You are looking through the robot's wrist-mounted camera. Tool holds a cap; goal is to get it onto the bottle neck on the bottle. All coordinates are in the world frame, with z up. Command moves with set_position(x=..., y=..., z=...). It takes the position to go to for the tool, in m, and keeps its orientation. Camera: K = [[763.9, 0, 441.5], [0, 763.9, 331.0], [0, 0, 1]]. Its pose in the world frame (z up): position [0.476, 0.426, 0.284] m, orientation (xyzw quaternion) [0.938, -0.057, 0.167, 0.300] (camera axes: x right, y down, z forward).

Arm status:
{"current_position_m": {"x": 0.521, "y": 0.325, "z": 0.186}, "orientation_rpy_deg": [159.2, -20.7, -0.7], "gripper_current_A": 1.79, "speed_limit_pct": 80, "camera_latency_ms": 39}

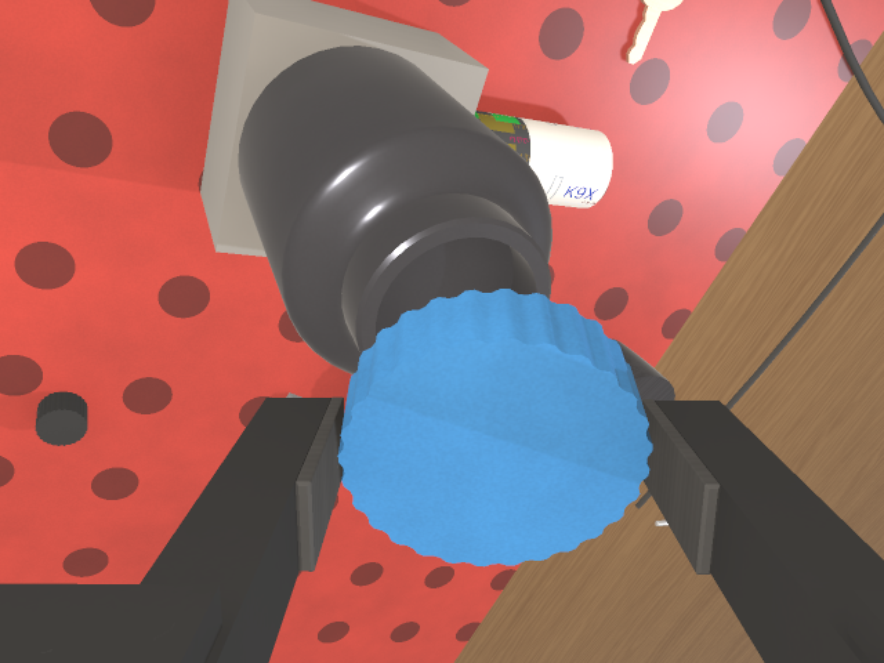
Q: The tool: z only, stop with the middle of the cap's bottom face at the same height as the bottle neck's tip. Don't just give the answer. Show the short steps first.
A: Now at {"x": 0.521, "y": 0.325, "z": 0.186}
Move by {"x": 0.000, "y": 0.000, "z": -0.034}
x: 0.521 + 0.000 = 0.521
y: 0.325 + 0.000 = 0.325
z: 0.186 - 0.034 = 0.152
So: set_position(x=0.521, y=0.325, z=0.152)

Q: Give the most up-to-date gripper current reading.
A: 1.79 A
